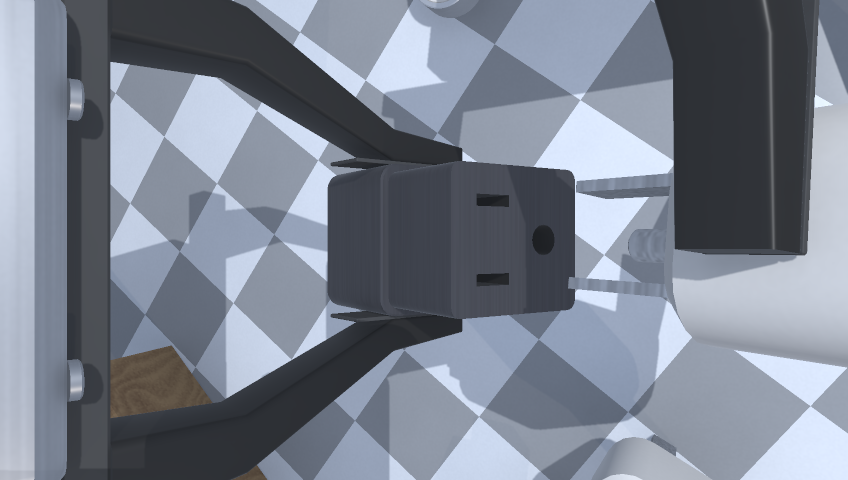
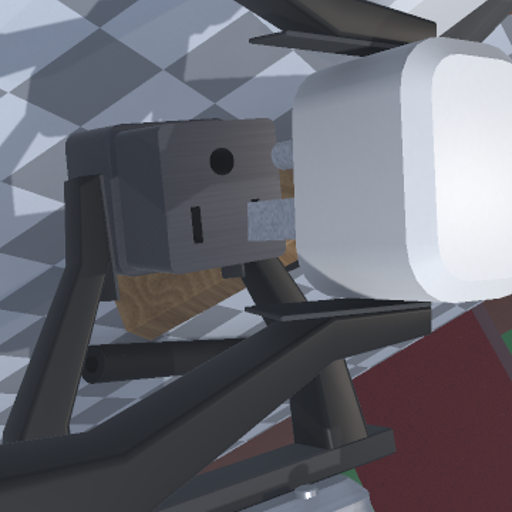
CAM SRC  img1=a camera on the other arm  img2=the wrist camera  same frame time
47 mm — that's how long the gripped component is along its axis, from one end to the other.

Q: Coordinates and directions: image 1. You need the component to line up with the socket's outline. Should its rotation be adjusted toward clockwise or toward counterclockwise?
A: It should be adjusted toward counterclockwise.
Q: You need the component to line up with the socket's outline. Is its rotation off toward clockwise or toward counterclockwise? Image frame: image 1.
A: It's off toward clockwise.
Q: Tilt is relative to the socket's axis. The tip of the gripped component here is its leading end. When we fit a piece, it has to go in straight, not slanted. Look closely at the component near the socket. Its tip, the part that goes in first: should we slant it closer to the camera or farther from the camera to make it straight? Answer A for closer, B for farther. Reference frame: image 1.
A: B
